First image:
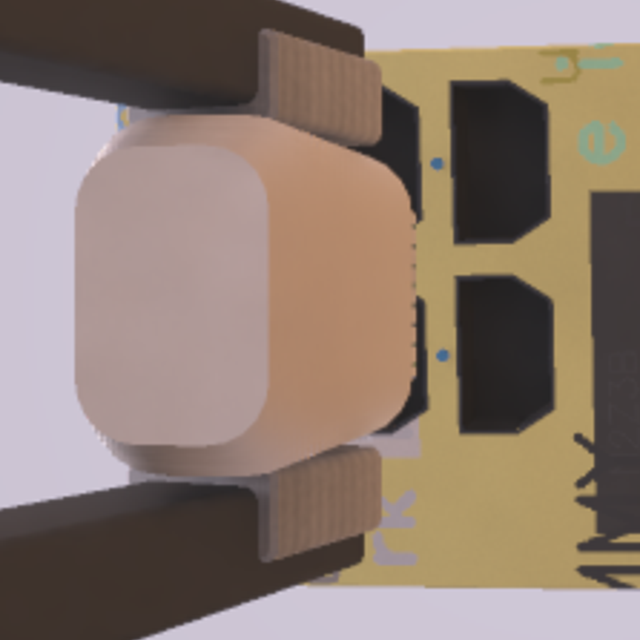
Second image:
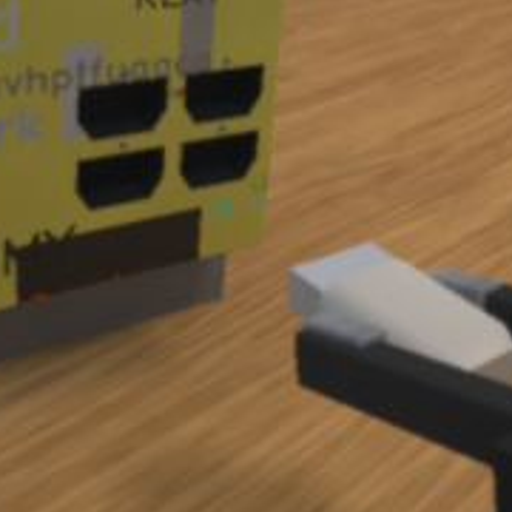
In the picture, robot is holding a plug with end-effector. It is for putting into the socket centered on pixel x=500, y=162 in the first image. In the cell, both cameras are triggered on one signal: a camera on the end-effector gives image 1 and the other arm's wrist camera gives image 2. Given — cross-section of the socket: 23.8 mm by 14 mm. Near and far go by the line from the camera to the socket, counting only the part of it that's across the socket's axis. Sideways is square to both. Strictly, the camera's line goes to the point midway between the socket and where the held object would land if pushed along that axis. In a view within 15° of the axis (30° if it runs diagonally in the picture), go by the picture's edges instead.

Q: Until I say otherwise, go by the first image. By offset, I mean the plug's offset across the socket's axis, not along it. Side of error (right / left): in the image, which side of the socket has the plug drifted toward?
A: Left
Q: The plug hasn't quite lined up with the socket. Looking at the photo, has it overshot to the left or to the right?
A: It has overshot to the left.
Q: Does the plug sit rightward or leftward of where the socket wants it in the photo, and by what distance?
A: Leftward, 3.3 mm
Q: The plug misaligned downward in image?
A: Yes
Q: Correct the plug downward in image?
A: No
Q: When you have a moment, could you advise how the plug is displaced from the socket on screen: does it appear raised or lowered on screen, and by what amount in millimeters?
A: Lowered, 13.8 mm
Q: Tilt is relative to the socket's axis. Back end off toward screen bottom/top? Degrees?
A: Toward screen top, 5°
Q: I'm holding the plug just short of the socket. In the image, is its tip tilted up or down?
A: Down
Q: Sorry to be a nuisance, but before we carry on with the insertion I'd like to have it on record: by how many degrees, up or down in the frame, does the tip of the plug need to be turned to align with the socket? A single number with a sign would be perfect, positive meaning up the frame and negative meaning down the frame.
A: +5°
